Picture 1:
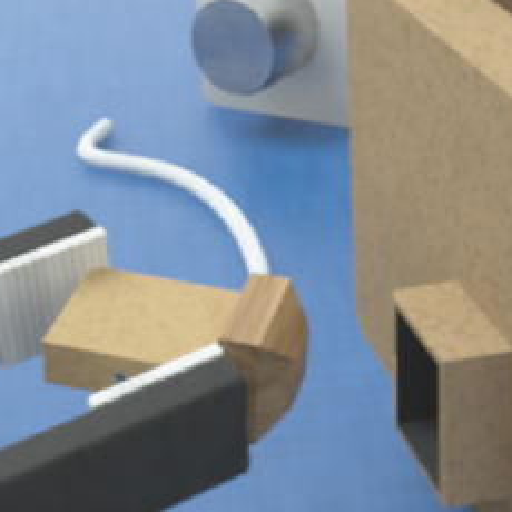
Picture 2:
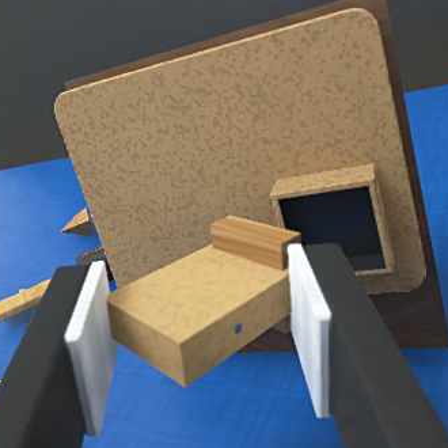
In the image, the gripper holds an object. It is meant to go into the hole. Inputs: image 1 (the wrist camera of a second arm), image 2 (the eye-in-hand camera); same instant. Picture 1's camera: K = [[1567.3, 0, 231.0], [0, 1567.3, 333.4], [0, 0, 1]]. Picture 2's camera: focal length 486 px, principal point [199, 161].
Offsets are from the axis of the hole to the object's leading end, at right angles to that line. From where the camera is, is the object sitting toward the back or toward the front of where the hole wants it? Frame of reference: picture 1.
back
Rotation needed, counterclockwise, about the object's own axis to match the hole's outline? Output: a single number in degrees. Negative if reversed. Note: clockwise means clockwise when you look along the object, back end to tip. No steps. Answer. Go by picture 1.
9
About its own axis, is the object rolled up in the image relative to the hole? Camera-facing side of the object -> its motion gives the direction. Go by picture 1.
No
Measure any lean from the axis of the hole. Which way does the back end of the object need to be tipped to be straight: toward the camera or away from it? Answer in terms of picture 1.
The back end needs to be tipped toward the camera.
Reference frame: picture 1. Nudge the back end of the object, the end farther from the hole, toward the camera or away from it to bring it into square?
Toward the camera
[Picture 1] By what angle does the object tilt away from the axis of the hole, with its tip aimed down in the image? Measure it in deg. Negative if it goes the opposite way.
20
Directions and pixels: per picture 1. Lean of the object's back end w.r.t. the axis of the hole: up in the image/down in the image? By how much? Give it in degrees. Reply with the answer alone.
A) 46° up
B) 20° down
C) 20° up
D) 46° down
C
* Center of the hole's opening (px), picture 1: [417, 397]
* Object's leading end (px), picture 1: [300, 366]
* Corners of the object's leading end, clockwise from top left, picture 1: [309, 325], [306, 373], [291, 408], [295, 359]
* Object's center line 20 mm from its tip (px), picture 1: [167, 341]
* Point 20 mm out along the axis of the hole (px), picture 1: [278, 419]
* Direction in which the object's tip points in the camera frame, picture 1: [0.96, 0.18, -0.20]
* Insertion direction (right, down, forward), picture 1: [0.98, -0.15, 0.16]
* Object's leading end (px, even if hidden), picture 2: [279, 257]
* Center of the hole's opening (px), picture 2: [331, 233]
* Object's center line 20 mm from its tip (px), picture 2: [208, 298]
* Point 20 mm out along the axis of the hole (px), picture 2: [323, 281]
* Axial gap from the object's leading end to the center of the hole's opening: 14 mm
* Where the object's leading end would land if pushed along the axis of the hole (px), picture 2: [290, 226]
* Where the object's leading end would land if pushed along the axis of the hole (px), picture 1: [398, 351]
